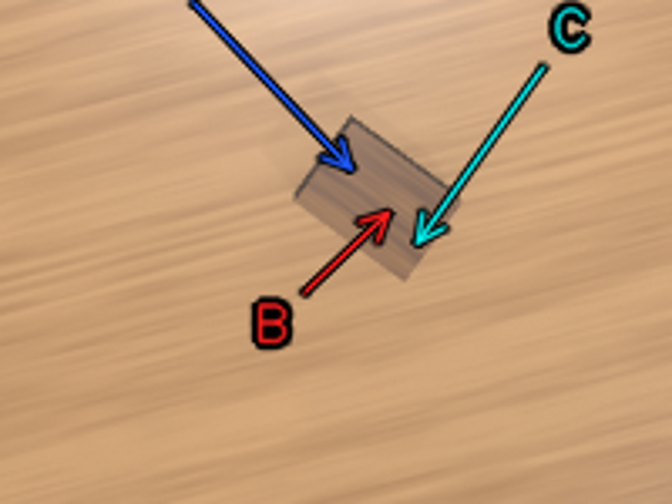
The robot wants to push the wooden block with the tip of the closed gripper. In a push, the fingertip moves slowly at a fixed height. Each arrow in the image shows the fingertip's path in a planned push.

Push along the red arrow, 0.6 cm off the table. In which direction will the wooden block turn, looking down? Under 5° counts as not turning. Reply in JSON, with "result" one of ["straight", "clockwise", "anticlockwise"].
{"result": "anticlockwise"}
